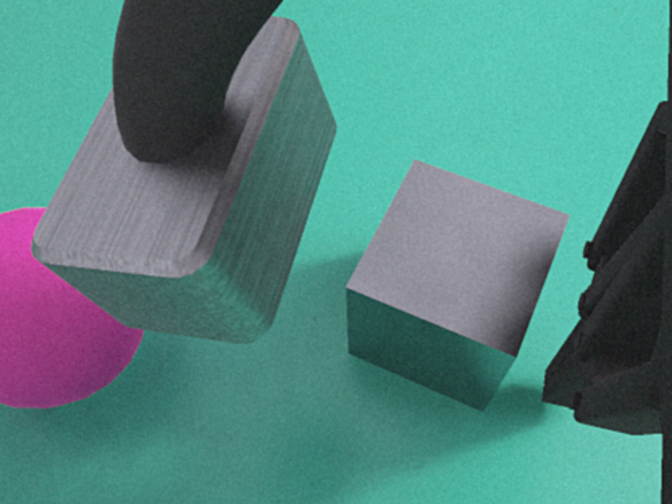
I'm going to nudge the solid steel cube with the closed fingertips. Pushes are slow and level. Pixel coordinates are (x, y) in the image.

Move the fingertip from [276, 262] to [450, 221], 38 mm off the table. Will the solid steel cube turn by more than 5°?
Yes.
